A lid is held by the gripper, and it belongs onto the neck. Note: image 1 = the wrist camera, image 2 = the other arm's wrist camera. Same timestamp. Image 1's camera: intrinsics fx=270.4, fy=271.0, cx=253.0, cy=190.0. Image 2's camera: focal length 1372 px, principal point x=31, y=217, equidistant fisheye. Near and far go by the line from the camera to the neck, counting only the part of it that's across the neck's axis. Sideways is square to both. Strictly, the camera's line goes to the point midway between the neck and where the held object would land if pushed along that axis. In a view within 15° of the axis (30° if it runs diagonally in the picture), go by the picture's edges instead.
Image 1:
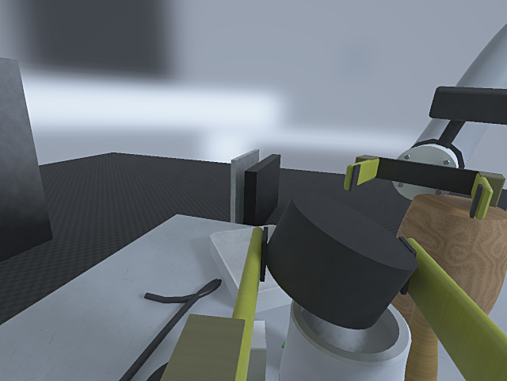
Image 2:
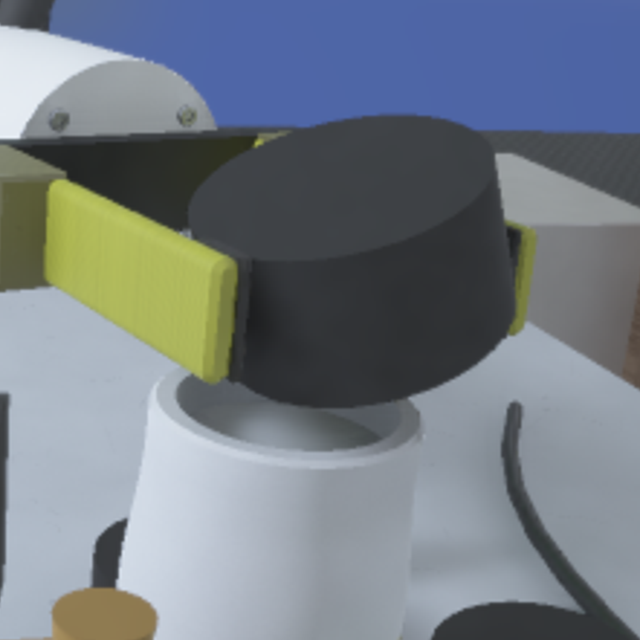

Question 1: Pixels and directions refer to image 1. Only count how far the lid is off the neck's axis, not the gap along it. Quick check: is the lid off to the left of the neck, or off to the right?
It's off to the left.

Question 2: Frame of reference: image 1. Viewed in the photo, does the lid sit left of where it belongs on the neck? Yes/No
Yes

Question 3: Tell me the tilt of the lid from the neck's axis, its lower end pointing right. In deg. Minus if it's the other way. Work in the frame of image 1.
-21

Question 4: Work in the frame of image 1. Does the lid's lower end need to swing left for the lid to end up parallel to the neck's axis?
no
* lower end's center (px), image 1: x=319, y=276
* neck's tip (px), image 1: x=347, y=313
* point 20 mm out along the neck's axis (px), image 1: x=353, y=275
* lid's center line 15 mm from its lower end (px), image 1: x=335, y=250
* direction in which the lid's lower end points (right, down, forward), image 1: [-0.39, 0.86, 0.31]
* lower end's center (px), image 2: x=368, y=321
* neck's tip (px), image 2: x=288, y=403
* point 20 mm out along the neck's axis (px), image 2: x=301, y=300
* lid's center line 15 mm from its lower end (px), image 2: x=354, y=250
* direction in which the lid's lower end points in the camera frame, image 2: [0.28, 0.88, 0.39]
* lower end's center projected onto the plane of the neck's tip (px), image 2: x=357, y=399
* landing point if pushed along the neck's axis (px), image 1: x=315, y=305

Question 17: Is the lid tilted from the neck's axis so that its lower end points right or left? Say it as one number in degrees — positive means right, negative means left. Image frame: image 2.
17

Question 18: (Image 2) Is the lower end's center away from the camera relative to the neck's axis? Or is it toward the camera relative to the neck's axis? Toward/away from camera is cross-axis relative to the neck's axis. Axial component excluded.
away

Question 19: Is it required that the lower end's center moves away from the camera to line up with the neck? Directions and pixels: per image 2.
no

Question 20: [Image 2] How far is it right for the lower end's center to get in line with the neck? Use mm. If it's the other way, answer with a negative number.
-12.8

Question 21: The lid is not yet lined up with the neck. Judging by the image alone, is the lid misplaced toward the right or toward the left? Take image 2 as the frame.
Toward the right
